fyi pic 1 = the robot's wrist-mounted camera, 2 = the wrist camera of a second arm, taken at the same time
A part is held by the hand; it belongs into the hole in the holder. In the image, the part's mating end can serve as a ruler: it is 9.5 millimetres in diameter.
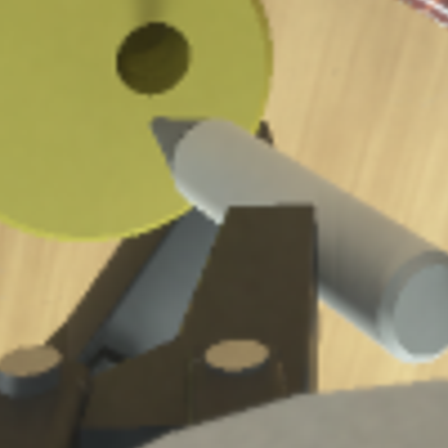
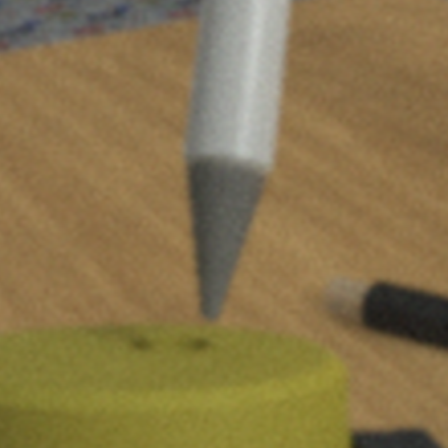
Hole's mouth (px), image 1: (153, 58)
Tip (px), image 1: (157, 124)
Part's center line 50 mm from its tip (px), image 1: (343, 251)
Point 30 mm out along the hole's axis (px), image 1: (191, 149)
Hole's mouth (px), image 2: (169, 344)
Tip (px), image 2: (209, 320)
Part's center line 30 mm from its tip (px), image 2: (239, 60)
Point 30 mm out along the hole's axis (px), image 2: (166, 82)
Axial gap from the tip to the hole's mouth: 3.6 mm
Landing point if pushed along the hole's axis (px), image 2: (209, 353)
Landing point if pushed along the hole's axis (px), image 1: (153, 113)
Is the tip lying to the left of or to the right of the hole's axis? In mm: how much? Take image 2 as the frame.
Right, 4.5 mm
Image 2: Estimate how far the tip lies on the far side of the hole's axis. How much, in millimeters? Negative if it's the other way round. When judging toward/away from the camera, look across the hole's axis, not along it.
-6.2
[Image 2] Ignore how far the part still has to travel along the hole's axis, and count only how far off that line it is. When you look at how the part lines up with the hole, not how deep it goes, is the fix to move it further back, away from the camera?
Yes
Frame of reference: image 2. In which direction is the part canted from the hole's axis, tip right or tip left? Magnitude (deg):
Left, 8°
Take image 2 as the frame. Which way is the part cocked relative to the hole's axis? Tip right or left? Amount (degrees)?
Left, 8°
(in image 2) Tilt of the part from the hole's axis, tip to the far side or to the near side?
Near side
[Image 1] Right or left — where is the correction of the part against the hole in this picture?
Right
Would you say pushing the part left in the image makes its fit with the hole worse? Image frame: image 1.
Yes
